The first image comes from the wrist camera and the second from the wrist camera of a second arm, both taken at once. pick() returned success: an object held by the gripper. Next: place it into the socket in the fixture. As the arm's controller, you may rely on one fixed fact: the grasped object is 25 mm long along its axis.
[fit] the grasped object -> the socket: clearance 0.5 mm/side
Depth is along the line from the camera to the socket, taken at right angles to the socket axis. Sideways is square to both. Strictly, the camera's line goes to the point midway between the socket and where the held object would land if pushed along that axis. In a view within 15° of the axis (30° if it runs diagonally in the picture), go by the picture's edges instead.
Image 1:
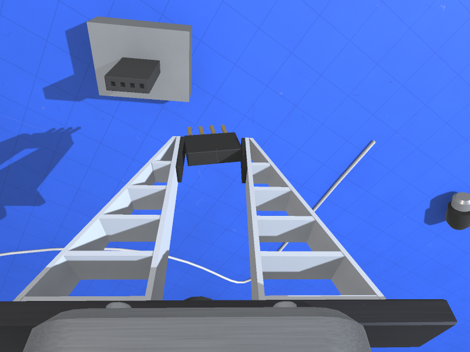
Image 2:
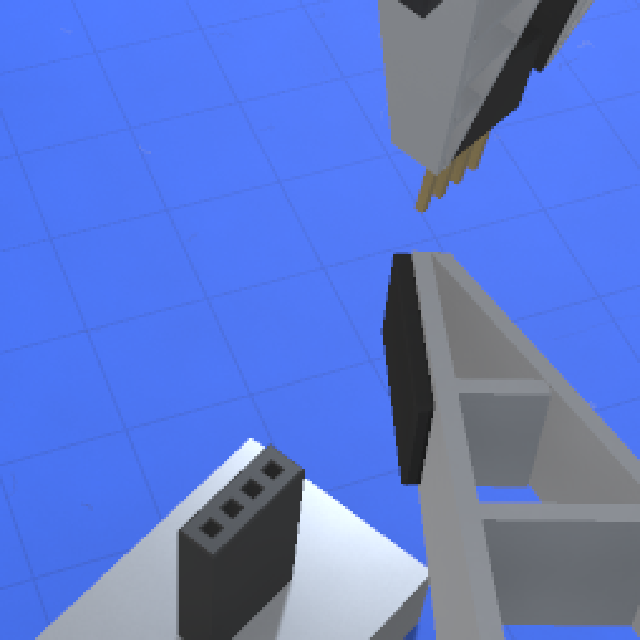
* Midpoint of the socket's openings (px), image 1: (126, 85)
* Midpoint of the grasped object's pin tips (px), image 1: (205, 127)
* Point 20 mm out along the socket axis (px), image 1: (116, 99)
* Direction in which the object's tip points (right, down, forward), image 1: [-0.22, -0.59, 0.78]
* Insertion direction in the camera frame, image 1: [-0.03, -0.59, 0.81]
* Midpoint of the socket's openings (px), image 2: (242, 498)
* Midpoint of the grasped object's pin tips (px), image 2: (446, 187)
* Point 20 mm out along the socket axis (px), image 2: (246, 429)
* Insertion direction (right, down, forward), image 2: [-0.03, 0.56, 0.83]
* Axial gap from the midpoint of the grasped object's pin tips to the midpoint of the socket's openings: 40.0 mm
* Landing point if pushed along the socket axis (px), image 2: (415, 344)
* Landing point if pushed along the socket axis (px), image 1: (209, 94)
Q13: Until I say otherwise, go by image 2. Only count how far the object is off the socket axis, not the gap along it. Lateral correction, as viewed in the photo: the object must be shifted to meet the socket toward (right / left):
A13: Left
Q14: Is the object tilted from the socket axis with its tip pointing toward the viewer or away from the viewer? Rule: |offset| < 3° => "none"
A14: Toward
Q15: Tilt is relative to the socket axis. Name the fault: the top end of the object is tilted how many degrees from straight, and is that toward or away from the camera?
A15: 9 degrees away from the camera
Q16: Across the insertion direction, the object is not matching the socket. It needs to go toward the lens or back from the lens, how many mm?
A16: Toward the lens, 36.7 mm.
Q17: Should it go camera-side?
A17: Yes.
